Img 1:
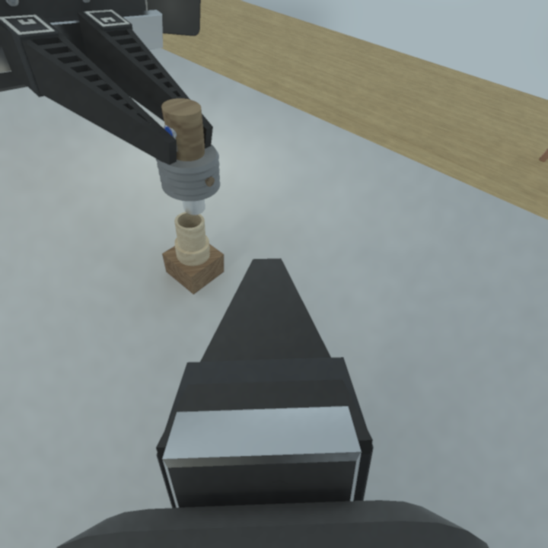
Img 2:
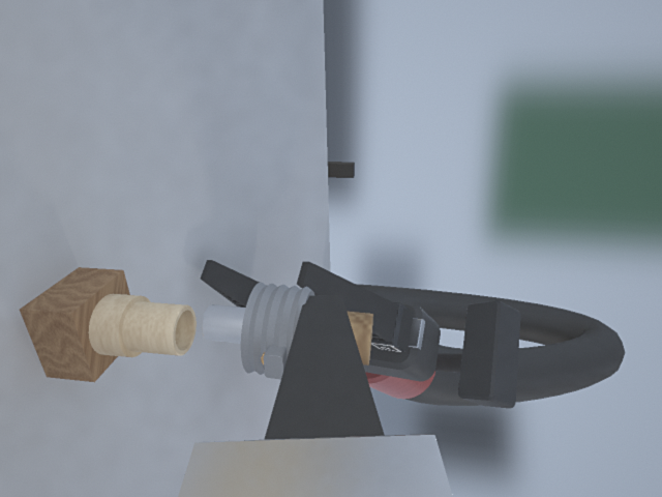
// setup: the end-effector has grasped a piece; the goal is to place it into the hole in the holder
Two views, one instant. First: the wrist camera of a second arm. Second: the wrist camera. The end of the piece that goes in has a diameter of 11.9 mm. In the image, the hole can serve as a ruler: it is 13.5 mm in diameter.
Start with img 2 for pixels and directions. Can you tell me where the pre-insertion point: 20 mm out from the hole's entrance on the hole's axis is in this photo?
(241, 335)

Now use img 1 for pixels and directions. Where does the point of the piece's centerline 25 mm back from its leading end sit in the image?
(189, 168)

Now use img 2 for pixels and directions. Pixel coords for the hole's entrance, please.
(185, 330)

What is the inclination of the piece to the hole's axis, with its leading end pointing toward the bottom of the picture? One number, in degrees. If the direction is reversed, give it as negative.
-1

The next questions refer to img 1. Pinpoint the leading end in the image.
(194, 208)

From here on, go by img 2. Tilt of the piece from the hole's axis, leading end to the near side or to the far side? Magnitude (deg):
1 degree to the near side

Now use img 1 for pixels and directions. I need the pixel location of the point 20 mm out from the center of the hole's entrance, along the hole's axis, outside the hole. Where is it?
(186, 191)

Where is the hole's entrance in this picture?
(189, 220)

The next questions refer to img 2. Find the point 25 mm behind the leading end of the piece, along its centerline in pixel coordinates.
(281, 329)

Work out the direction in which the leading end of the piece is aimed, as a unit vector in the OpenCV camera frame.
[-0.99, -0.08, 0.14]

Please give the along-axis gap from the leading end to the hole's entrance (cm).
0.81

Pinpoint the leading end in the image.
(209, 321)

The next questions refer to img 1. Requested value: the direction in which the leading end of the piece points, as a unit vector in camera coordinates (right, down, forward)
[-0.10, 0.62, 0.77]

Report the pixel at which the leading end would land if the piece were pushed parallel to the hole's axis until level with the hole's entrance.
(195, 219)

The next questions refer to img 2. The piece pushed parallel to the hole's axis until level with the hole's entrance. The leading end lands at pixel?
(186, 320)

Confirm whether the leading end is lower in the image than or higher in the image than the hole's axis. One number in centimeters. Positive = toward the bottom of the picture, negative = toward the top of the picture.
-0.34

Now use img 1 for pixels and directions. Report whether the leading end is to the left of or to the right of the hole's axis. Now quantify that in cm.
0.34 cm right

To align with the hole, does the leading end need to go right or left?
Left

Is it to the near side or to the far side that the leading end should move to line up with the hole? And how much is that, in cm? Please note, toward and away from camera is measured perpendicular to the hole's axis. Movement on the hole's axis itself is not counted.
0.02 cm to the near side

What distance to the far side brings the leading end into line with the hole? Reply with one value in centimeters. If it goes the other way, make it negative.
-0.02
